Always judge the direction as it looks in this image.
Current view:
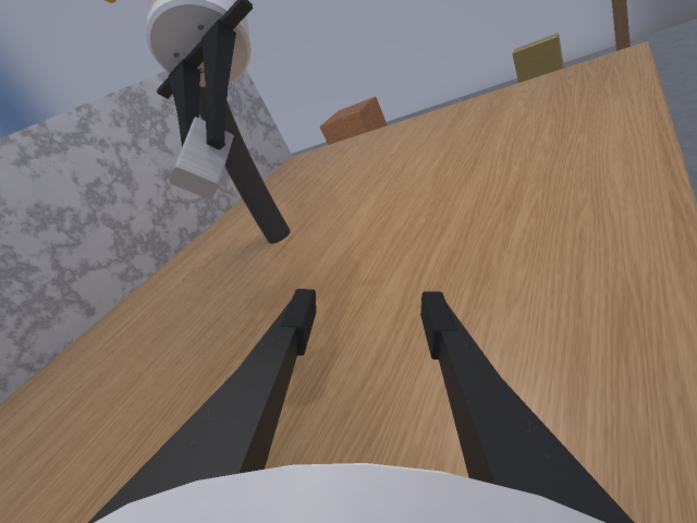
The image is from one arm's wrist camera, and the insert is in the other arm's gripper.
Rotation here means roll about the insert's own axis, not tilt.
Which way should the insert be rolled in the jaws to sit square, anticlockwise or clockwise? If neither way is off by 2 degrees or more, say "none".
Clockwise
